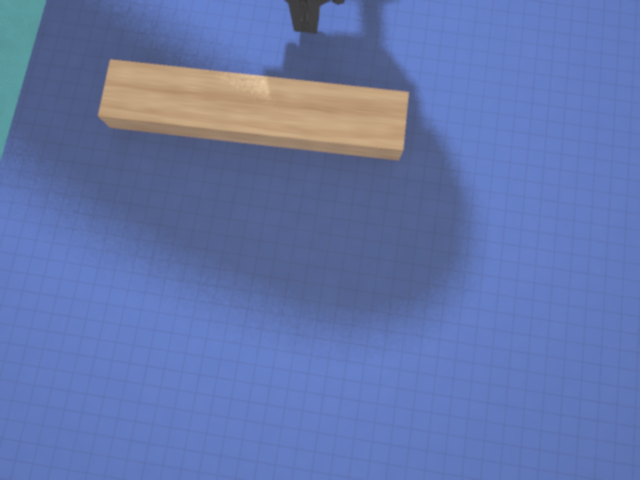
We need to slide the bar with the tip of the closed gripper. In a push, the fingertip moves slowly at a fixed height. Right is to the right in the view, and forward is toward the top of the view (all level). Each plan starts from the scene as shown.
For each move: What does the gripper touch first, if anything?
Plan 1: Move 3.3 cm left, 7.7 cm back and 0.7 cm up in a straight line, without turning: The bar
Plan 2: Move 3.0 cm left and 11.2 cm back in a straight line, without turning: The bar
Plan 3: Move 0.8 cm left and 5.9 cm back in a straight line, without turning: The bar
